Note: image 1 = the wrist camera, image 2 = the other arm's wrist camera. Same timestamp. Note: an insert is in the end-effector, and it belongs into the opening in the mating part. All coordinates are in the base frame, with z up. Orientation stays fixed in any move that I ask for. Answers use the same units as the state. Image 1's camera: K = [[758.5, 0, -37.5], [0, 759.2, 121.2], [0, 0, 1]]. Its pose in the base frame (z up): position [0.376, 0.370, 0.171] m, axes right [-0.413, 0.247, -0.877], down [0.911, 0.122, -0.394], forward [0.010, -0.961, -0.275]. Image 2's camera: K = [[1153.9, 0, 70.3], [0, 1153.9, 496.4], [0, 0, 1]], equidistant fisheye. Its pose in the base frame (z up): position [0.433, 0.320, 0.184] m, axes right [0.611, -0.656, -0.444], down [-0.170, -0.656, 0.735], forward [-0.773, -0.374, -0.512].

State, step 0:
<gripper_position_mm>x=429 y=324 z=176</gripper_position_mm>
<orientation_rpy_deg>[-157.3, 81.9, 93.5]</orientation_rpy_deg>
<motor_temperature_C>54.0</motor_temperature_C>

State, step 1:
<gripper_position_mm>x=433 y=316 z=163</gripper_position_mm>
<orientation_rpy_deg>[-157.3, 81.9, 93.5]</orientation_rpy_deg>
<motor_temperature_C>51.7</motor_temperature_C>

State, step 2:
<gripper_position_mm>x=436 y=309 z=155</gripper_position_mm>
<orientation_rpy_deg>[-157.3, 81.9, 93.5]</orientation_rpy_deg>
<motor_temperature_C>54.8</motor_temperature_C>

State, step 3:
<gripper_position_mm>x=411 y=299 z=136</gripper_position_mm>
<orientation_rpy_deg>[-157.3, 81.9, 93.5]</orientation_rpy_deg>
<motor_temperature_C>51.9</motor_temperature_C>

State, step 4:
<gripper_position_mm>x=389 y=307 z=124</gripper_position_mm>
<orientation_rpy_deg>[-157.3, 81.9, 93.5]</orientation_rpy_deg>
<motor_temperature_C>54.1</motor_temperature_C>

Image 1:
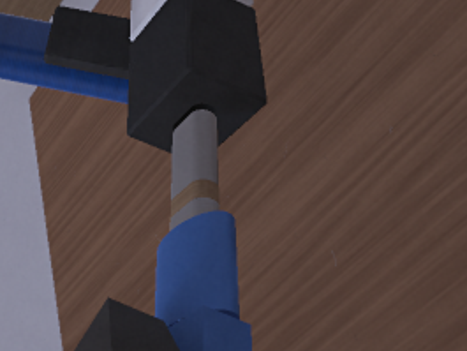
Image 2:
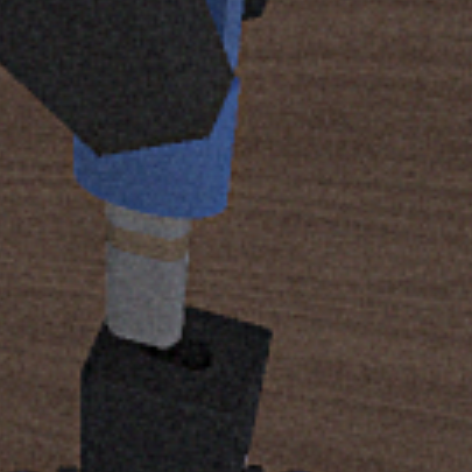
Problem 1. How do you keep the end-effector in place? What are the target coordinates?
x=389 y=307 z=124
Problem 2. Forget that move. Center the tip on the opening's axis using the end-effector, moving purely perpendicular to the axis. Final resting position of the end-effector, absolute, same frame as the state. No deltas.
x=391 y=305 z=122
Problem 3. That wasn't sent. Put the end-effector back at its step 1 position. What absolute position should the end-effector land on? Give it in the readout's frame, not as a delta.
x=433 y=316 z=163
